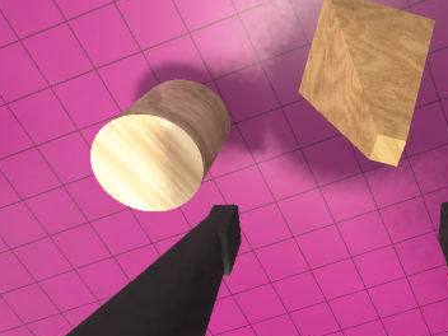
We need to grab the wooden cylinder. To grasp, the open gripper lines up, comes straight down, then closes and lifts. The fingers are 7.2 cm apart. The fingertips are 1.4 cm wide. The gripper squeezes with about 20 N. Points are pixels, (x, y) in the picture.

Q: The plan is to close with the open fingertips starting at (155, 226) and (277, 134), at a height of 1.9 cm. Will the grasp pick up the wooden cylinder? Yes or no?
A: No
